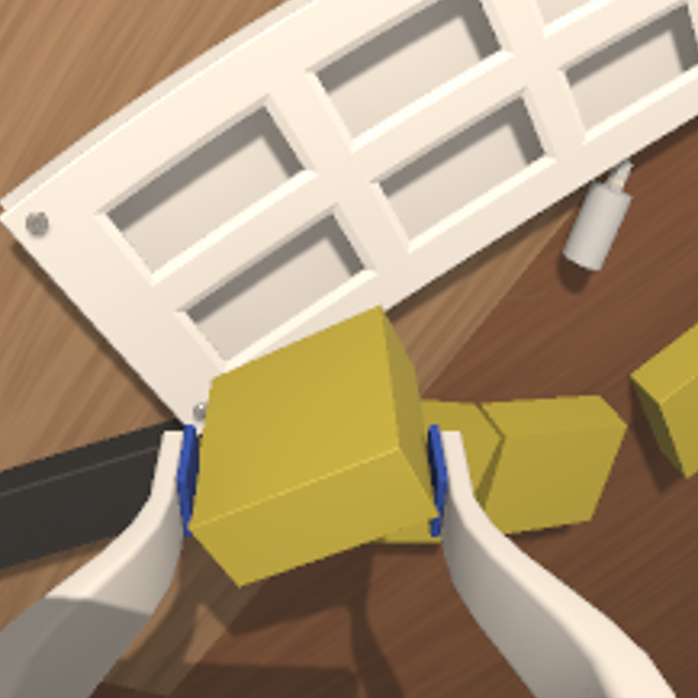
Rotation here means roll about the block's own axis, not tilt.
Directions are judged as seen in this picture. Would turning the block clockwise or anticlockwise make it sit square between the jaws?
Clockwise
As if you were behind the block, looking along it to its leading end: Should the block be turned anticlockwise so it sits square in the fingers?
No
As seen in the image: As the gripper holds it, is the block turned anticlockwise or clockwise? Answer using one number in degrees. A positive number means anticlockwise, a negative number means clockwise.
+27
